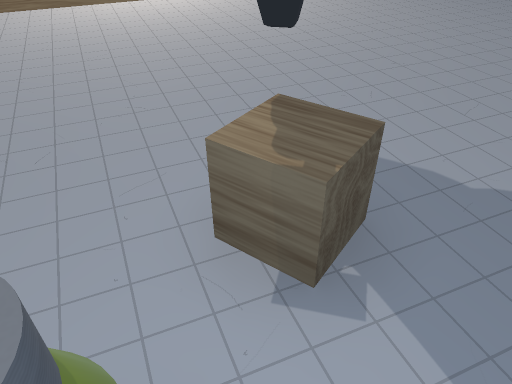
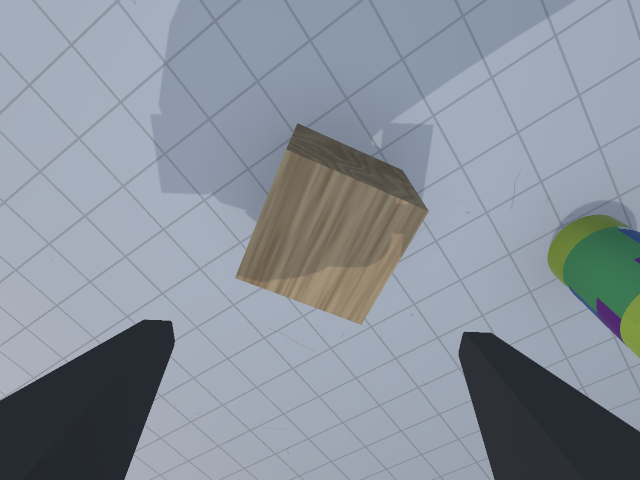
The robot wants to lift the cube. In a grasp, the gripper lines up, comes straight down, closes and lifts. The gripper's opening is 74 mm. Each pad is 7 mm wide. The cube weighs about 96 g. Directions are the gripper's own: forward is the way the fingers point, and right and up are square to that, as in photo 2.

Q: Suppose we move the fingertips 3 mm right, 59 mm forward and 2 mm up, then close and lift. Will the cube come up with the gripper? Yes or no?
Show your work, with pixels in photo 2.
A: Open fingertips: (232, 232) and (422, 239)
Their height above the table: 46 mm
Way in: clear.
The fingers overlap it by 9 mm from their tips.
Width at the pads: 62 mm
Once gripped, the pads press on it about 20° from head-on.
Weight: about 96 g
Center of mass: (327, 218), 1 mm horizontally from the middle of where it's gripped
The pads can hold that.
Answer: Yes

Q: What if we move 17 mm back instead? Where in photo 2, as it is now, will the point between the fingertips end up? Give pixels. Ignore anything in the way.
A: (315, 388)

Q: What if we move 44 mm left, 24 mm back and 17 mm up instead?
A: (77, 340)

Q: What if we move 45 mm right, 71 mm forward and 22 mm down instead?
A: (419, 276)
